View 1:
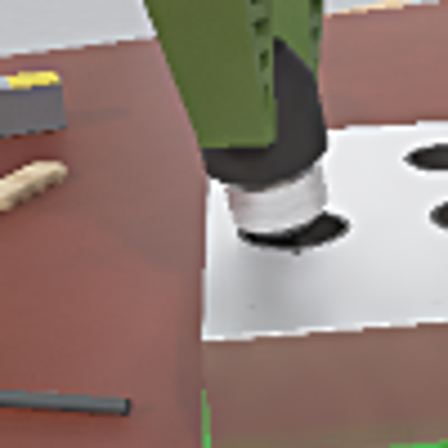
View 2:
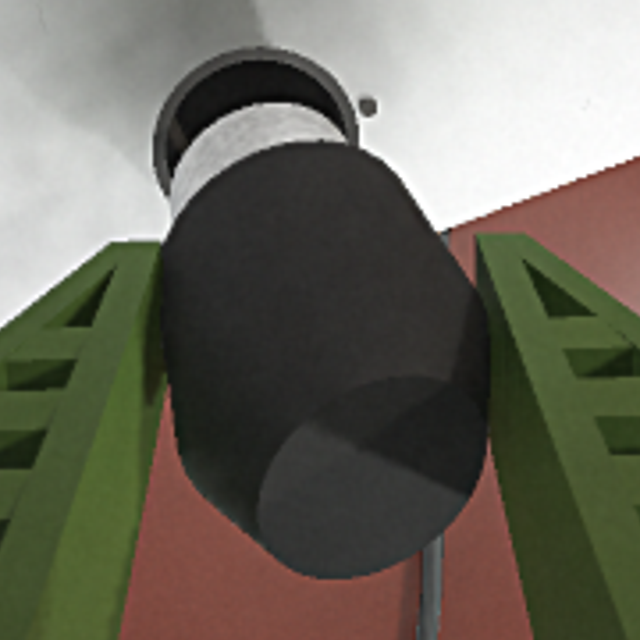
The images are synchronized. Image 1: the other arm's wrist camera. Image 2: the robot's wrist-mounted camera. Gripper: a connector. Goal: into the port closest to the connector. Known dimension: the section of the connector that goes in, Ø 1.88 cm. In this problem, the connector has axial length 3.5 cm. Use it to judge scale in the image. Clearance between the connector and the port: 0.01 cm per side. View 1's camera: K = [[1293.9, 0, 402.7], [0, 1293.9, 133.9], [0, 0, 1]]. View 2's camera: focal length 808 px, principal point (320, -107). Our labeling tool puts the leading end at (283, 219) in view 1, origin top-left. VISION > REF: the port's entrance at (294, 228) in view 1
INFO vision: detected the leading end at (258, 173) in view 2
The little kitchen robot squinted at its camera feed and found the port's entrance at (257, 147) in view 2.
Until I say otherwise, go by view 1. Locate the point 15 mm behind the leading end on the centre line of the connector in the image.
(266, 149)
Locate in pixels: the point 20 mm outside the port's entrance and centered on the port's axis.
(288, 128)
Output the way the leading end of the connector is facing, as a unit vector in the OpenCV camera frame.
[0.17, 0.89, 0.43]
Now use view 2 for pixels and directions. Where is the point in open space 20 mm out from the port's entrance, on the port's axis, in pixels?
(267, 254)
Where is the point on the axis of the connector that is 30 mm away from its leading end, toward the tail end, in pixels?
(352, 416)
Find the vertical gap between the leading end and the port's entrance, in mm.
2 mm
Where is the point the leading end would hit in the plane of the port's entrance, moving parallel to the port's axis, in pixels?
(257, 165)
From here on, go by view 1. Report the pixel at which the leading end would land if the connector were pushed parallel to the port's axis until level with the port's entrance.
(283, 228)
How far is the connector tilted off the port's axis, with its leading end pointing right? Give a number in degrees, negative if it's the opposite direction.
9
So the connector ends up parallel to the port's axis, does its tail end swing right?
Yes
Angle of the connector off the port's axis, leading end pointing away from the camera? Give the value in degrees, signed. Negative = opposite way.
8
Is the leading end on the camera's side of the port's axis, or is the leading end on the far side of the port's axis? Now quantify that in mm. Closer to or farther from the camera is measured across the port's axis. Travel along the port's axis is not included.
Far side, 1 mm
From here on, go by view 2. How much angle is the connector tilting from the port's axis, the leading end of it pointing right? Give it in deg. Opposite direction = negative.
-10
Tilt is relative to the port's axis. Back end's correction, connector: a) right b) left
b
